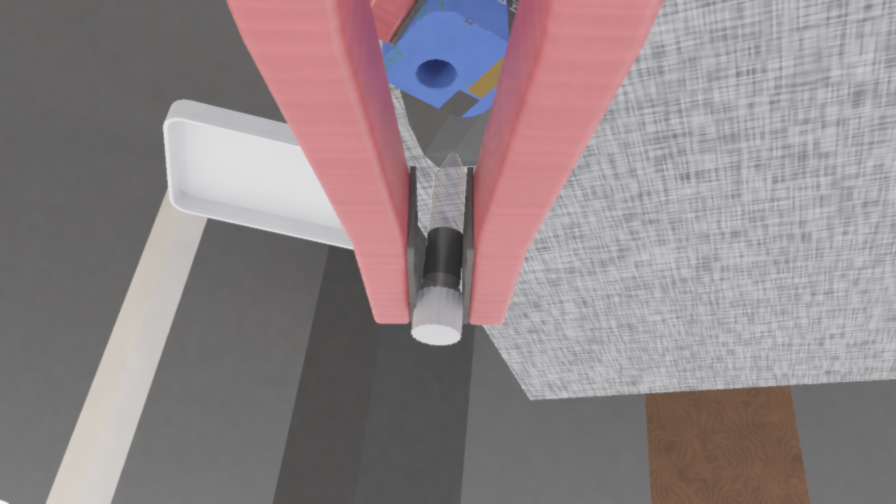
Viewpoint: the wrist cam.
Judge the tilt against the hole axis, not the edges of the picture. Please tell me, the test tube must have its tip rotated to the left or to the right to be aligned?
To the left.
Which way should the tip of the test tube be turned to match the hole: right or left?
Left
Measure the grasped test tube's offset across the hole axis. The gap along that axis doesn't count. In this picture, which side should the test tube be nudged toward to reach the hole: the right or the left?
It should be nudged toward the left.
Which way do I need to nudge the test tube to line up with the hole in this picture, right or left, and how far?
Left, 4.1 mm
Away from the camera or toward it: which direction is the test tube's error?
Away from the camera.
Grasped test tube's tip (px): (453, 155)
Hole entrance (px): (436, 74)
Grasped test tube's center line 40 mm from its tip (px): (438, 308)
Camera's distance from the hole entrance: 16.7 cm
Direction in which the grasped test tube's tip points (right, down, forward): [0.08, -0.86, 0.51]
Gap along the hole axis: 6.3 mm
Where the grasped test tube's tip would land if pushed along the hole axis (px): (453, 133)
